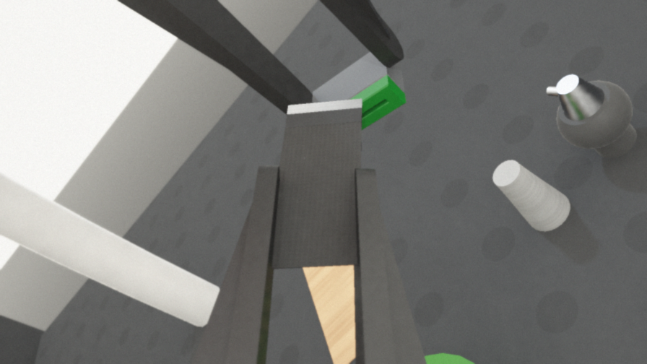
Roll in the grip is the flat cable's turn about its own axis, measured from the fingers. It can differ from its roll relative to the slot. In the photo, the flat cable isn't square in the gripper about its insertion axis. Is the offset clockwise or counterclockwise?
Counterclockwise

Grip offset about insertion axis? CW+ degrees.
-11°

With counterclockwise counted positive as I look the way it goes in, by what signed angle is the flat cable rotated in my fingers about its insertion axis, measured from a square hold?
11°

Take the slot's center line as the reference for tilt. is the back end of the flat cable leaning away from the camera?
yes

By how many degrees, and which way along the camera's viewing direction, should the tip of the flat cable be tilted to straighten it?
2° away from the camera

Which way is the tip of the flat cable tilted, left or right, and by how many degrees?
Right, 2 degrees

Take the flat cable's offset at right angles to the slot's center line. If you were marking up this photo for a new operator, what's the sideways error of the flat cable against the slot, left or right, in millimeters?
Left, 9.9 mm

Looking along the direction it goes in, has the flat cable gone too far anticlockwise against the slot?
No

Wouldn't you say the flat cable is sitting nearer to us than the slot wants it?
Yes

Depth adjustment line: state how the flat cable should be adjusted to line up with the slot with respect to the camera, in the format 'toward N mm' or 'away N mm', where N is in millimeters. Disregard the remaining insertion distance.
away 11.0 mm
